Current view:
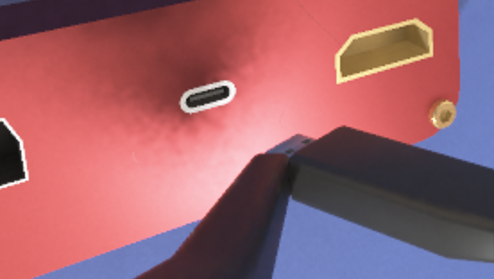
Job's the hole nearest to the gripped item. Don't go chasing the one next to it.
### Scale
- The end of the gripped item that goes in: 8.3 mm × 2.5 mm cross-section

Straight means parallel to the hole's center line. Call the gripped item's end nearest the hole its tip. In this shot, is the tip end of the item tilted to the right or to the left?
It's tilted to the left.
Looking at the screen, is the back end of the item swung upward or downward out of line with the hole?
upward
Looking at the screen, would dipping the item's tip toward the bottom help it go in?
No
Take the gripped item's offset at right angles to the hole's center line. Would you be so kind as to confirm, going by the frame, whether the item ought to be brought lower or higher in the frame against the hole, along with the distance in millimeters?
Lower, 6.2 mm
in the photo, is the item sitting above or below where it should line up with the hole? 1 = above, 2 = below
1
